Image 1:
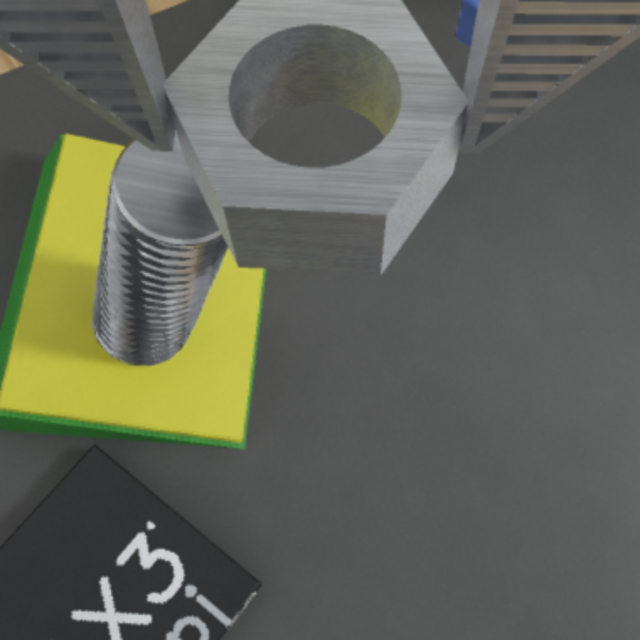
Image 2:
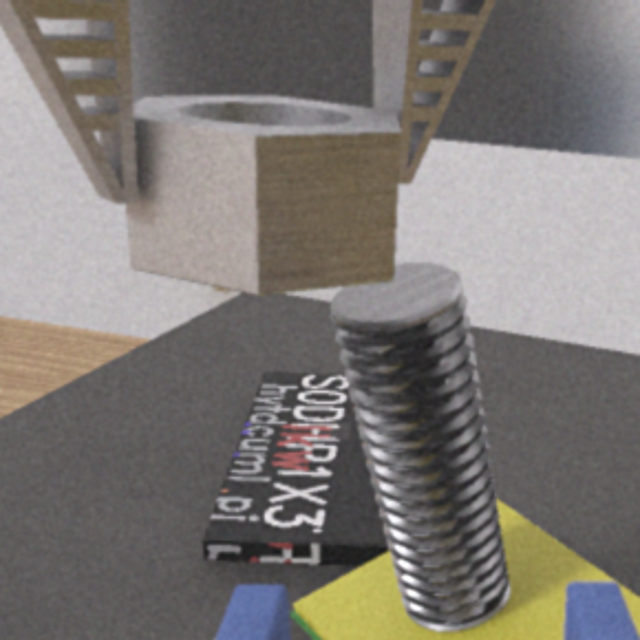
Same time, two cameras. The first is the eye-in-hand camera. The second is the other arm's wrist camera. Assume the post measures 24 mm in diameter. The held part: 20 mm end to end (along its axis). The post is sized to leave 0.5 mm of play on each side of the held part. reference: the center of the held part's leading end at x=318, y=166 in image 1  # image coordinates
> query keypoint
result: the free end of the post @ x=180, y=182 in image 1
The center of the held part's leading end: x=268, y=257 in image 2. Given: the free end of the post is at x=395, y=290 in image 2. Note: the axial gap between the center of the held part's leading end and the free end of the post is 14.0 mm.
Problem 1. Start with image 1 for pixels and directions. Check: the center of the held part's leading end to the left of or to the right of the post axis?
Right
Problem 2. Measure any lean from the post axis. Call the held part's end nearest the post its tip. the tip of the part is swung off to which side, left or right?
right
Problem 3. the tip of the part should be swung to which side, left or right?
left
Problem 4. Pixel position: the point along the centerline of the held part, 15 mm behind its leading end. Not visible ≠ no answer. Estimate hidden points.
x=316, y=114
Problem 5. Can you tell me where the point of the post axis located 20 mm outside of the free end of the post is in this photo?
x=197, y=120
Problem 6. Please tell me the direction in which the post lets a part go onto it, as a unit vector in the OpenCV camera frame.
[-0.30, 0.40, 0.86]
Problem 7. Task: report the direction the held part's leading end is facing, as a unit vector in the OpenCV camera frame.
[-0.02, 0.42, 0.91]
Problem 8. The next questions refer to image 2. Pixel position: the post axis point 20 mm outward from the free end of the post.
x=371, y=172
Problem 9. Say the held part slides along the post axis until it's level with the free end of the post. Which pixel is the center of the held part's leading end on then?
x=291, y=339
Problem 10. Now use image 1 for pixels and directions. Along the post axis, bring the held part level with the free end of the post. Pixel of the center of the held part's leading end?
x=297, y=205
